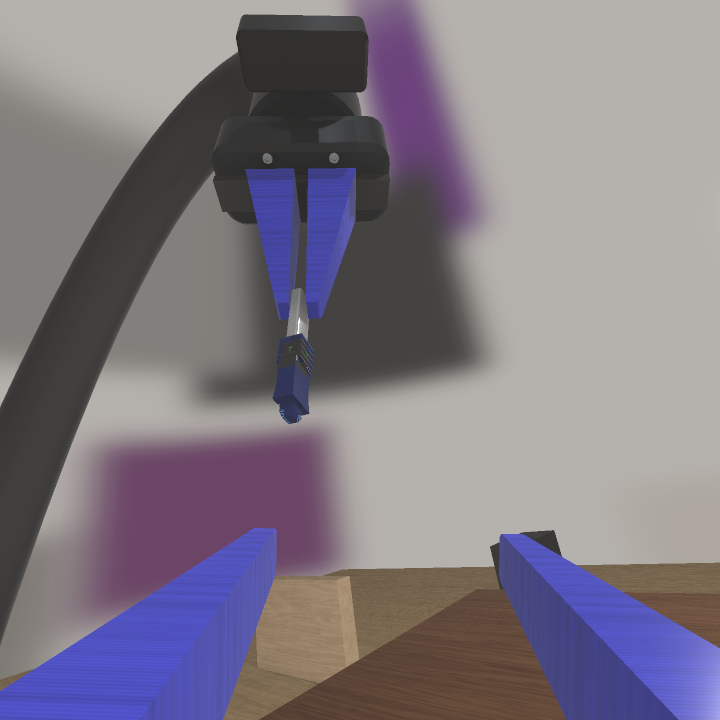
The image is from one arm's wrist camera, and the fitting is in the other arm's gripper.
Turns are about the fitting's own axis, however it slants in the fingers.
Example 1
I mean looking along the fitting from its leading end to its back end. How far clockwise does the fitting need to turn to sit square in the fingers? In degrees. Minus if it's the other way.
+19
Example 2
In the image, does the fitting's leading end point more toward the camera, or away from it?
Toward
